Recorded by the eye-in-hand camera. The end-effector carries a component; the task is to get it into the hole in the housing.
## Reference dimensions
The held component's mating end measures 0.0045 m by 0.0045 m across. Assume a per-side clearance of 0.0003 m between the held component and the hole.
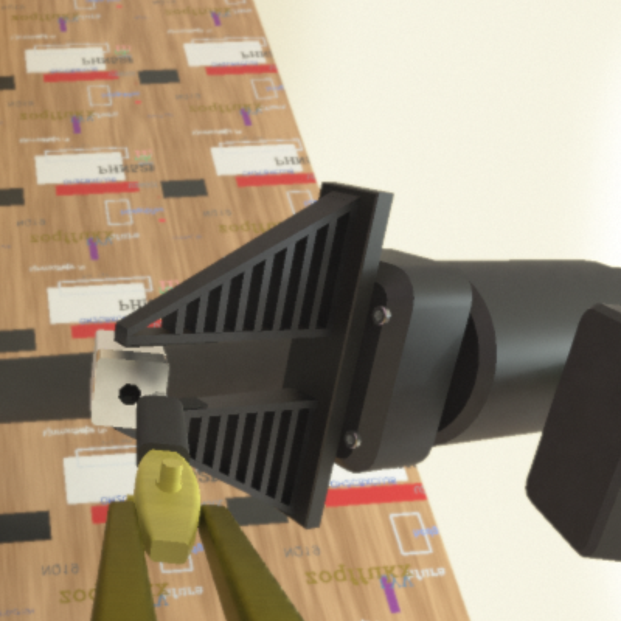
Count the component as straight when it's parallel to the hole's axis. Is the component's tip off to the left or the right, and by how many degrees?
The right, 3°
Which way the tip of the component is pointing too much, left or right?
It points too much to the right.
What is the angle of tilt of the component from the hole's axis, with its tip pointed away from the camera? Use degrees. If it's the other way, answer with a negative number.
1
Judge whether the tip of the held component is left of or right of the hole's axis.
right
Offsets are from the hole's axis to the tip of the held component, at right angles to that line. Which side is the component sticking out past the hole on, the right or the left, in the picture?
right
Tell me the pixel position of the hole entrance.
[129, 394]
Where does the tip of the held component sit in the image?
[158, 400]
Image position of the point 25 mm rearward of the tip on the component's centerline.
[161, 443]
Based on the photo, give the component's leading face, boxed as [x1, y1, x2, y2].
[149, 391, 167, 408]
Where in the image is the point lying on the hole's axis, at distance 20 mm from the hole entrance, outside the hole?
[134, 426]
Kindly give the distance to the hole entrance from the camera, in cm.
19.5 cm
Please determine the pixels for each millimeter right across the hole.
4.4
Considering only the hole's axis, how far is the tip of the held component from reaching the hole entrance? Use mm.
6.5 mm
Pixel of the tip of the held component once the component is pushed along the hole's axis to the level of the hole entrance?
[156, 390]
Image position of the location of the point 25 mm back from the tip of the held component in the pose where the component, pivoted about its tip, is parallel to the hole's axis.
[169, 443]
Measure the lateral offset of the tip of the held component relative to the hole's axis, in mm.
6.1 mm
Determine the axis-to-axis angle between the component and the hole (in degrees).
4°
